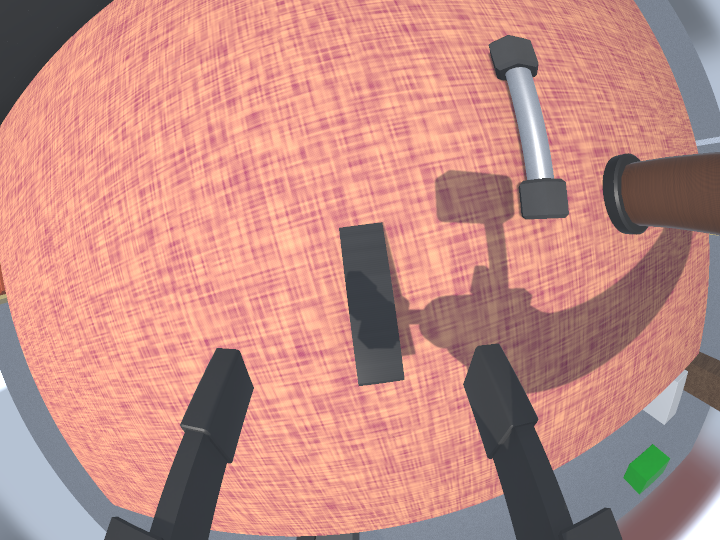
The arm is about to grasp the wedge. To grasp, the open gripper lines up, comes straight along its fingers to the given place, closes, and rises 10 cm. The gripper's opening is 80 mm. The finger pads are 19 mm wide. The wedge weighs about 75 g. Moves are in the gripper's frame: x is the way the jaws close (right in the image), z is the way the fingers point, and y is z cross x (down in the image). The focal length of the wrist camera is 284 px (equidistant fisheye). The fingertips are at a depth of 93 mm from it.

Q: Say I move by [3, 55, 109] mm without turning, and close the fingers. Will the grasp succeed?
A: Yes.

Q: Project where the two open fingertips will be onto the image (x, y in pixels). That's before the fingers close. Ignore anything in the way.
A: [309, 313] and [412, 311]

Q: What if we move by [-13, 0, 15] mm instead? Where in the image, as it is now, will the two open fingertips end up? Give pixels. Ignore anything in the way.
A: [229, 341] and [426, 342]

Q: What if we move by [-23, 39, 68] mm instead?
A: [259, 331] and [385, 332]

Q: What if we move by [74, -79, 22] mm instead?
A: [464, 124] and [624, 161]

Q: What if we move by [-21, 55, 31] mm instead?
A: [252, 391] and [392, 394]

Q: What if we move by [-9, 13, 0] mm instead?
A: [235, 389] and [438, 391]

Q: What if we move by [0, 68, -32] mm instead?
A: [276, 507] and [445, 503]

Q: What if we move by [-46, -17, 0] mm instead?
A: [135, 327] and [337, 338]

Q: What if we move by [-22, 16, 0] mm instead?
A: [211, 391] and [405, 398]
